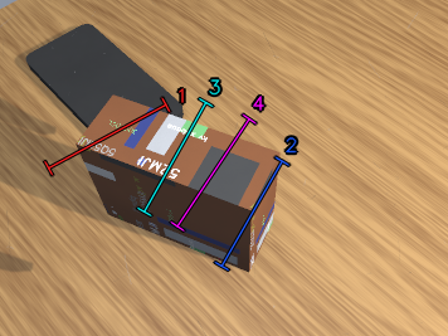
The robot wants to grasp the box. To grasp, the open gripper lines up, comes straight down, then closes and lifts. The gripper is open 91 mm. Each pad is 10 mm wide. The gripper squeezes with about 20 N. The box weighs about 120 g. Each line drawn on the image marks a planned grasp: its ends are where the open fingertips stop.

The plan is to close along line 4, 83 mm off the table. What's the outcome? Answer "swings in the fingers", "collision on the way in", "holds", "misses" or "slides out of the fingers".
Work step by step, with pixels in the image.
Open fingertips: (177, 226) and (249, 119)
Way in: clear.
The fingers overlap it by 7 mm from their tips.
Width at the pads: 45 mm
Once gripped, the pads press on it head-on.
Weight: about 120 g
Center of mass: (183, 187), 27 mm horizontally from the middle of where it's gripped
The pads can hold that.
Answer: holds
